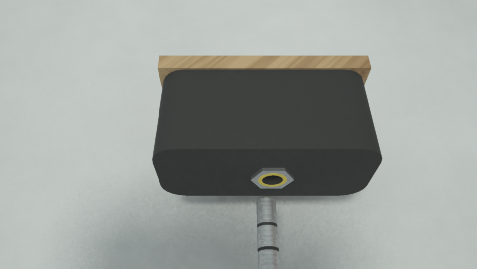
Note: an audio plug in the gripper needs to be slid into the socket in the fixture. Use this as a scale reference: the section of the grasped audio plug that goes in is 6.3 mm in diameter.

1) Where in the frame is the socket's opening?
(272, 180)

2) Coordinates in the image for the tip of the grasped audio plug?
(266, 198)

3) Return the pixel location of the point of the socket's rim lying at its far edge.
(272, 184)

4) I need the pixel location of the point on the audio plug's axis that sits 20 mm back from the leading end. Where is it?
(268, 260)

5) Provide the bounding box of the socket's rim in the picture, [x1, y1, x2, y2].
[262, 175, 282, 184]

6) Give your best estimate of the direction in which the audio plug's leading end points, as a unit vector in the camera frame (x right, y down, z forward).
[0.00, -0.83, 0.56]

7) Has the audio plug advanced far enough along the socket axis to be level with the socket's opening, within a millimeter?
no

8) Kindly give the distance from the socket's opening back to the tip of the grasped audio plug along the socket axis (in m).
0.0063 m

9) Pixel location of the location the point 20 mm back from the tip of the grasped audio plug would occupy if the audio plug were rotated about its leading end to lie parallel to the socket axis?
(268, 260)

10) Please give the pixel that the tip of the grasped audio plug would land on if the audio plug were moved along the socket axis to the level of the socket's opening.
(265, 181)
